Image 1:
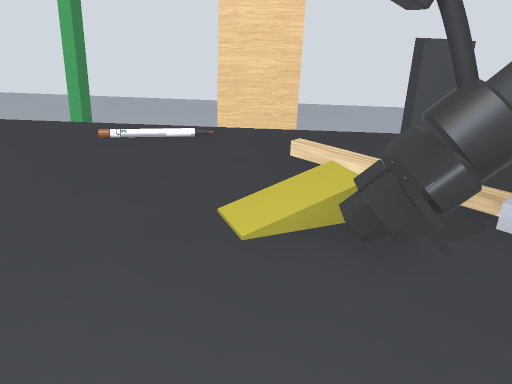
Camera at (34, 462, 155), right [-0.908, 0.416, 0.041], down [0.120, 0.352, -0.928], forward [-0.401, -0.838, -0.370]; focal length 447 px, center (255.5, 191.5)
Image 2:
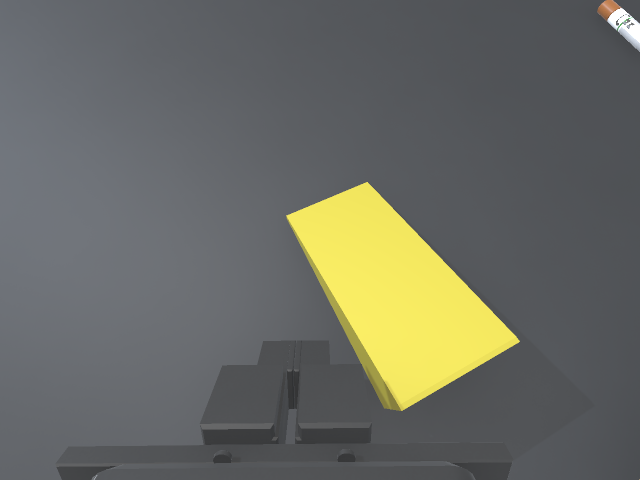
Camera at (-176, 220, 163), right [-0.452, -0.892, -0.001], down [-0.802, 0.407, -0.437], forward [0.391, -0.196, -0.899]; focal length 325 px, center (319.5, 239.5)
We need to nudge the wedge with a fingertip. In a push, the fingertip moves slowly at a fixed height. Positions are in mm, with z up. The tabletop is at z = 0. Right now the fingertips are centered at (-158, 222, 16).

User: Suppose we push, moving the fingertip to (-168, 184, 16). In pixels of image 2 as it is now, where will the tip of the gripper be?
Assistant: (383, 339)

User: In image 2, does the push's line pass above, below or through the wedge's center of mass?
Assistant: Below it

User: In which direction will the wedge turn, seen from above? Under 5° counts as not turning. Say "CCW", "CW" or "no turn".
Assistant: CCW
